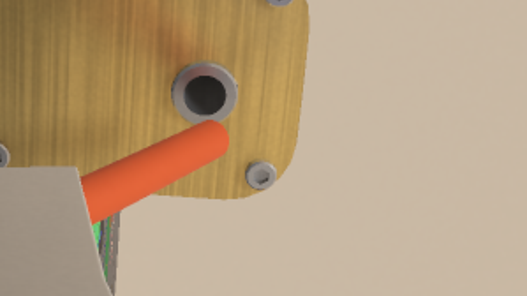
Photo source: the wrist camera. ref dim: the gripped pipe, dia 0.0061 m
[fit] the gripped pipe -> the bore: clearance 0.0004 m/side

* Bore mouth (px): (204, 95)
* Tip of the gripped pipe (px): (211, 139)
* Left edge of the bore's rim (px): (183, 96)
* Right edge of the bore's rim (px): (226, 94)
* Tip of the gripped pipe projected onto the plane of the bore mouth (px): (210, 114)
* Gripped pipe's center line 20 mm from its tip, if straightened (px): (213, 197)
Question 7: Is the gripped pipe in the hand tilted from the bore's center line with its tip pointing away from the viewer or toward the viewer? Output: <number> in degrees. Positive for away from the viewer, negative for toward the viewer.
10
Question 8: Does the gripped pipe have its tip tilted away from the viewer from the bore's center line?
Yes
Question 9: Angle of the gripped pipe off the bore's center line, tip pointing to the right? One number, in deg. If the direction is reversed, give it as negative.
27
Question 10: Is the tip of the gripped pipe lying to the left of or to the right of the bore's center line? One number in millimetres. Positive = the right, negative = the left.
1
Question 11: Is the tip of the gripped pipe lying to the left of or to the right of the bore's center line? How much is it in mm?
1 mm right
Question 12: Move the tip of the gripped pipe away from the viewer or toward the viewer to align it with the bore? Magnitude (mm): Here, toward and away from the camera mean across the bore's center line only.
3 mm toward
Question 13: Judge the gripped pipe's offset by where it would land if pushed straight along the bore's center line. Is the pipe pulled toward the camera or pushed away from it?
pushed
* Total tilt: 29 degrees
